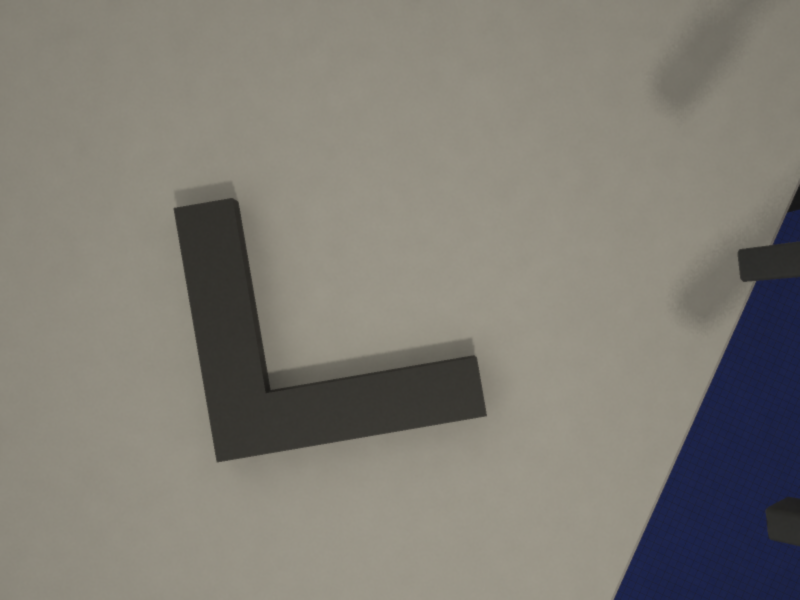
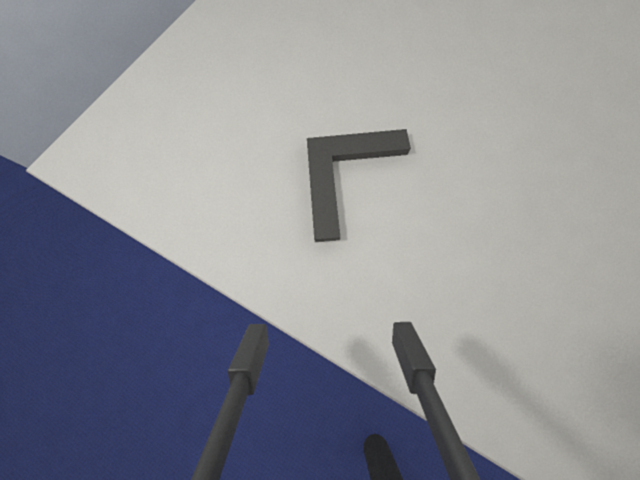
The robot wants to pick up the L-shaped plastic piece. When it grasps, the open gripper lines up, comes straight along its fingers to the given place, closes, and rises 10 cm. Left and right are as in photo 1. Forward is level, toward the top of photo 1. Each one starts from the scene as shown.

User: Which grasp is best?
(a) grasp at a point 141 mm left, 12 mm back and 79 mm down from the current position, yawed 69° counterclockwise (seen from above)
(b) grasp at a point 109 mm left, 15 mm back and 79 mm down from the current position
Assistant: (b)
